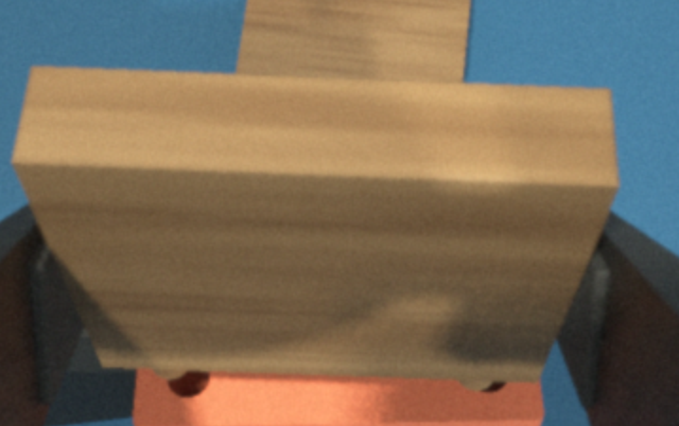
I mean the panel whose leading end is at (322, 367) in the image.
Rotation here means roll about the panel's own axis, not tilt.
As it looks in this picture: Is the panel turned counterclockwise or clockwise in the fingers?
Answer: clockwise
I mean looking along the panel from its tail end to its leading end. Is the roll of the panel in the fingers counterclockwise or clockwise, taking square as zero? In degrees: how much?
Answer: 2° clockwise
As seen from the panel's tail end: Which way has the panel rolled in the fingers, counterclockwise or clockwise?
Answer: clockwise
